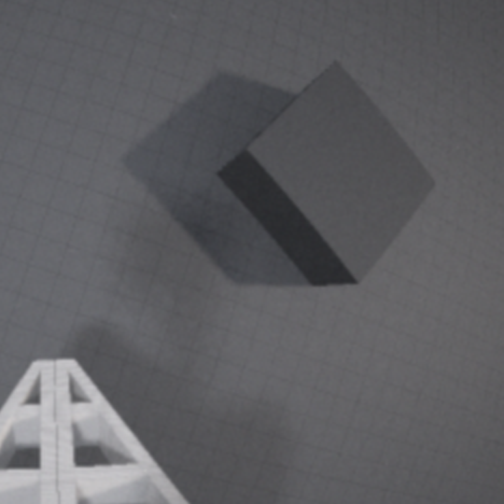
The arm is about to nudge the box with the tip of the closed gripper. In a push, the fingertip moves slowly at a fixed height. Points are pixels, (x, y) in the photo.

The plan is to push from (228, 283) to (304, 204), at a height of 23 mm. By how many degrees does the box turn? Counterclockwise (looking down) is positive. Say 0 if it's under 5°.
0
